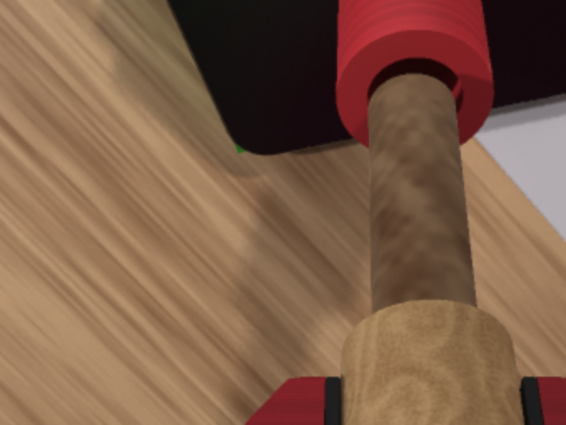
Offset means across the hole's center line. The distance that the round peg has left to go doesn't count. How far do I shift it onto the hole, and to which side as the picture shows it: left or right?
0.7 mm to the right
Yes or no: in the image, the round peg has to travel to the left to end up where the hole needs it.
No
